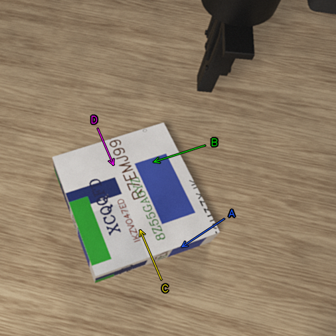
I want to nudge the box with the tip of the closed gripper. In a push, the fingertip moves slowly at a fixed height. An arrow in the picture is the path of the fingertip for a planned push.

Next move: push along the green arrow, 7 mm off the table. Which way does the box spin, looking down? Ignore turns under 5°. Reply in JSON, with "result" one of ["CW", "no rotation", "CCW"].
{"result": "CCW"}
